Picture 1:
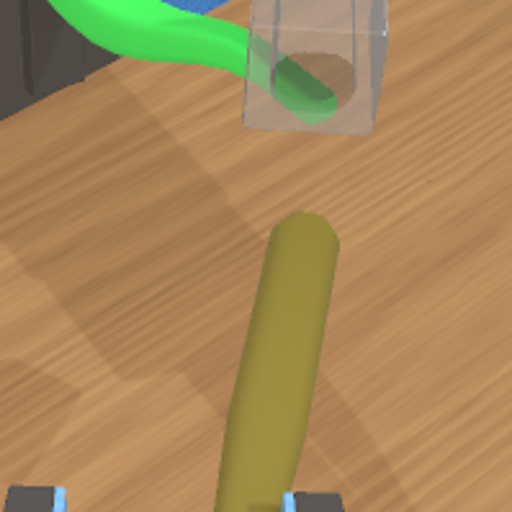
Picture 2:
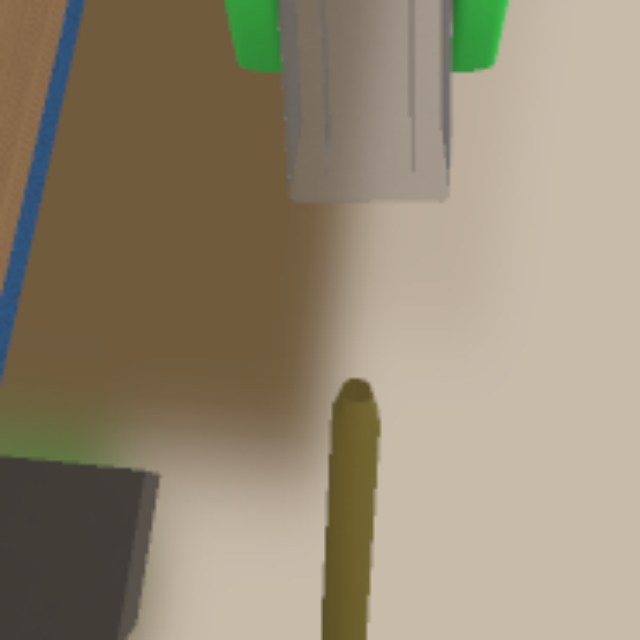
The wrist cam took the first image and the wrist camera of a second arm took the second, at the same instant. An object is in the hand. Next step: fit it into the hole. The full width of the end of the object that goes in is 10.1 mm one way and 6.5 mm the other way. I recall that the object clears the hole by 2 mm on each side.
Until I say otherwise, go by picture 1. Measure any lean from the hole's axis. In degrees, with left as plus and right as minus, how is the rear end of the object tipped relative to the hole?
+7°
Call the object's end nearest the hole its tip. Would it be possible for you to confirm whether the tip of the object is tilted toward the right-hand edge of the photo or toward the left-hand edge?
It is tilted toward the right-hand edge.
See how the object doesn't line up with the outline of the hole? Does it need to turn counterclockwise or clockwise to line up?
counterclockwise
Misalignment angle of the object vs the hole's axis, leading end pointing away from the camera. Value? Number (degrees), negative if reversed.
-4
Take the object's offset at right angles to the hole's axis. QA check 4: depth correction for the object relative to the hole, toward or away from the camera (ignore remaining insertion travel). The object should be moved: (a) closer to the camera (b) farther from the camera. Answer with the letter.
a
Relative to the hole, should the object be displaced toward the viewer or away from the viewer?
Toward the viewer
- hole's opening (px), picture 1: (312, 83)
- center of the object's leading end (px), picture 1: (308, 223)
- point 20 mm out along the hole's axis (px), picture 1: (311, 151)
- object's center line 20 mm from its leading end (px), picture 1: (288, 319)
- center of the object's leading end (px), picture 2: (357, 390)
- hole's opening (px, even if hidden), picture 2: (370, 162)
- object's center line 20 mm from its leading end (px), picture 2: (350, 512)
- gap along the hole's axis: 34.8 mm
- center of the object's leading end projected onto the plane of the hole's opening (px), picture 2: (350, 162)
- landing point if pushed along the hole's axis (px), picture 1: (311, 97)
